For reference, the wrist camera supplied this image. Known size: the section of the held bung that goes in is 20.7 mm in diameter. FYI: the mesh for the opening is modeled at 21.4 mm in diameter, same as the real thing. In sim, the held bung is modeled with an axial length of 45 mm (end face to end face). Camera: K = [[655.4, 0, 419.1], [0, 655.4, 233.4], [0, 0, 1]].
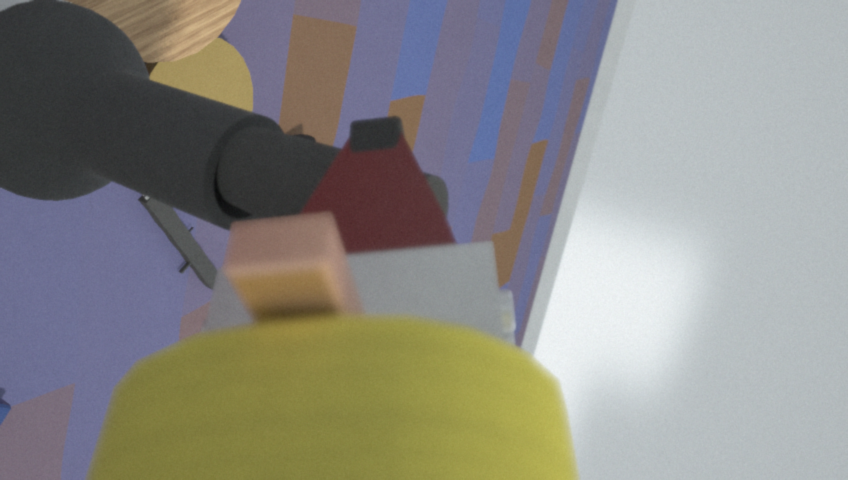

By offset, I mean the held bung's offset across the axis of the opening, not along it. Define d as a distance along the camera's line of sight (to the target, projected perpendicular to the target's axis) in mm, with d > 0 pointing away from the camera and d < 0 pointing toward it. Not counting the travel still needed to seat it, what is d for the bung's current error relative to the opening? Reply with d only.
-1.3

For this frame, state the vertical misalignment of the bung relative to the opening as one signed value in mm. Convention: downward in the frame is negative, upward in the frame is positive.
+1.6 mm

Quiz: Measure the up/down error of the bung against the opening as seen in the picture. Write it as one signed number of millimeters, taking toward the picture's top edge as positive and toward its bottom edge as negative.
+1.6 mm
